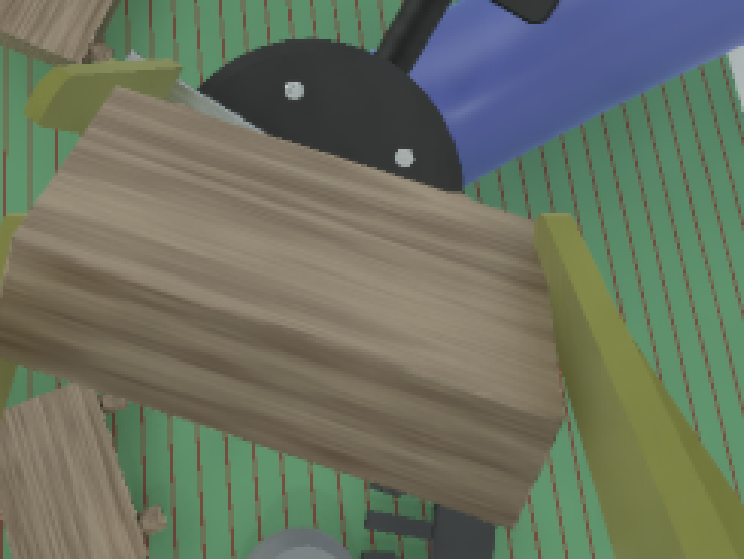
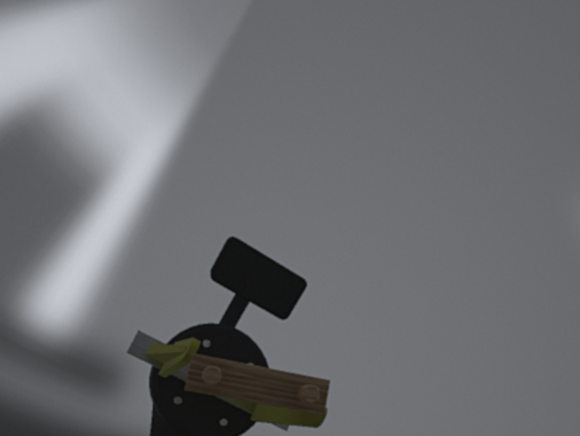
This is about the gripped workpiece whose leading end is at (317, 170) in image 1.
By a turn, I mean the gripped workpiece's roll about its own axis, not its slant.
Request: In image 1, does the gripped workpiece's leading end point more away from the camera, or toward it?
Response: Away
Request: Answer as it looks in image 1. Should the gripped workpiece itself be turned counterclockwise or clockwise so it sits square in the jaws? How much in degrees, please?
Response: 16° counterclockwise
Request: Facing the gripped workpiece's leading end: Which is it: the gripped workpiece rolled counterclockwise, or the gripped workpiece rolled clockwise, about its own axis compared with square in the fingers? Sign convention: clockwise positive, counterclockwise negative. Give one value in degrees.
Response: -16
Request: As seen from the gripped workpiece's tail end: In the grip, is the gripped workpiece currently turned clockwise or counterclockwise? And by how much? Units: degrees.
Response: 16° clockwise
